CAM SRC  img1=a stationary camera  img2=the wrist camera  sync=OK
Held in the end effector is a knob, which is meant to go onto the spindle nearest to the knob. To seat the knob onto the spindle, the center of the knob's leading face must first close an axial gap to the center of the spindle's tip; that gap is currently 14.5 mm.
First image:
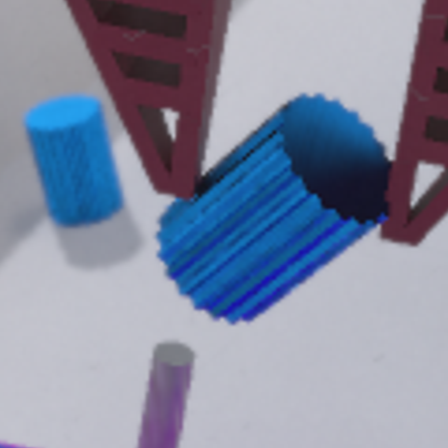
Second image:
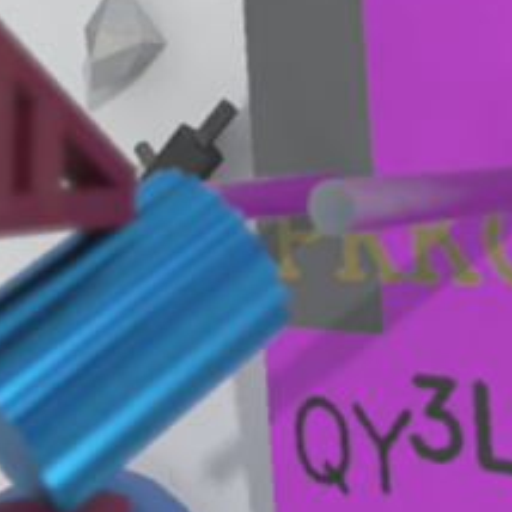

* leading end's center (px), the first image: [214, 260]
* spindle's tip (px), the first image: [174, 353]
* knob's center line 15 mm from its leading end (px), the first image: [293, 196]
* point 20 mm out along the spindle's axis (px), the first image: [200, 210]
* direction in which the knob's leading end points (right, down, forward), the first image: [-0.62, 0.45, 0.64]
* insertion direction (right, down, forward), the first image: [-0.19, 0.82, 0.54]
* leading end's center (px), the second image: [217, 252]
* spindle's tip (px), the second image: [331, 208]
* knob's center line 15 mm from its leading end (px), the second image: [77, 362]
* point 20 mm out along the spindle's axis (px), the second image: [179, 225]
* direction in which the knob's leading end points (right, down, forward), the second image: [0.75, -0.52, 0.41]
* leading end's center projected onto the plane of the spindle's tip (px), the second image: [322, 237]
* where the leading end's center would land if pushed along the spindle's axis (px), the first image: [195, 362]
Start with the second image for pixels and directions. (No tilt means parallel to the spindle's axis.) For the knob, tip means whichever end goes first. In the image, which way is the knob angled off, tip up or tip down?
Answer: Tip up
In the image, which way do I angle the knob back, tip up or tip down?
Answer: Tip down
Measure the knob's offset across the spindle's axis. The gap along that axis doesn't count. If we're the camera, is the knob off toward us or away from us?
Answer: away from us
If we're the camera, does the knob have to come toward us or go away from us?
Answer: toward us
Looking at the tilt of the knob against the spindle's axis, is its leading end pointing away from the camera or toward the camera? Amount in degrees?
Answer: toward, 20 degrees
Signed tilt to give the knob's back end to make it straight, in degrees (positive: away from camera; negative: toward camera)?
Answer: -20°
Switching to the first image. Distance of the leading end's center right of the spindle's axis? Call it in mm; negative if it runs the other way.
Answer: 2.7
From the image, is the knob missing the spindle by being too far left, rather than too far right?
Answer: No
